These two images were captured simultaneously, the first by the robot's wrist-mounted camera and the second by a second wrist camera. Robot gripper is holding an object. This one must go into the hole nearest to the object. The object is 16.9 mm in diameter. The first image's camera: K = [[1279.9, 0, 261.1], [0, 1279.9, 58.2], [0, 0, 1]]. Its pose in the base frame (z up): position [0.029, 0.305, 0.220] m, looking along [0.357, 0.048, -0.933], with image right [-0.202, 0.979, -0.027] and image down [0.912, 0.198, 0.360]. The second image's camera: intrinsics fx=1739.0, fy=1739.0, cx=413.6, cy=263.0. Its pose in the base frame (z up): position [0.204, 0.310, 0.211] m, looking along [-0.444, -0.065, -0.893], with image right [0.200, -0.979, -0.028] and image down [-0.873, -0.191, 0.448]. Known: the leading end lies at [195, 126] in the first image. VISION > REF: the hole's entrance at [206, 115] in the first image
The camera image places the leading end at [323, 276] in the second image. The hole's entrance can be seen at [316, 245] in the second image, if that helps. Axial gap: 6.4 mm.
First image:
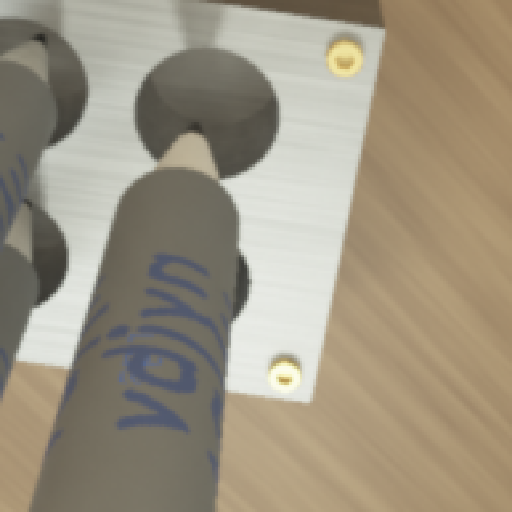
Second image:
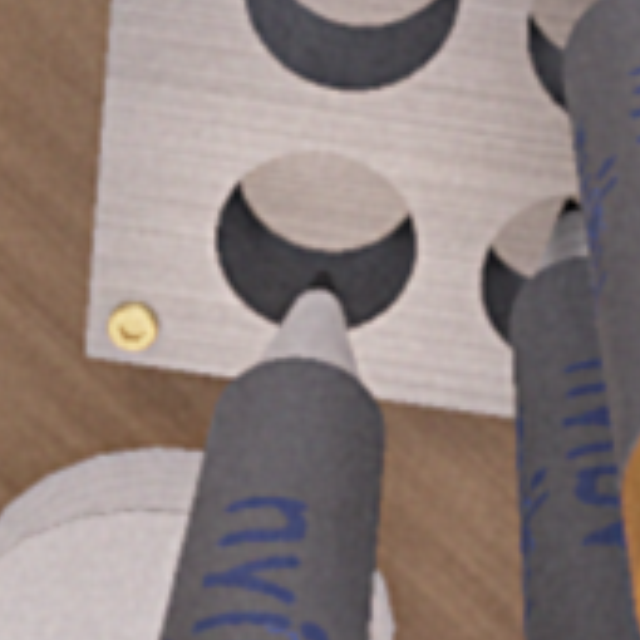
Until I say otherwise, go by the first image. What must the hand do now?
It's lined up and straight, so guide it straight in.
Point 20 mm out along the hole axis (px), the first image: [197, 170]
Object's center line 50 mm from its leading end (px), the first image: [164, 293]
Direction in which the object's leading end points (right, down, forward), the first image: [0.03, -0.35, 0.94]
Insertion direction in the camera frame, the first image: [0.03, -0.36, 0.93]
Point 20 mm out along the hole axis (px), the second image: [301, 328]
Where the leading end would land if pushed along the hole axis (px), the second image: [327, 252]
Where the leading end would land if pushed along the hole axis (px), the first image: [198, 110]
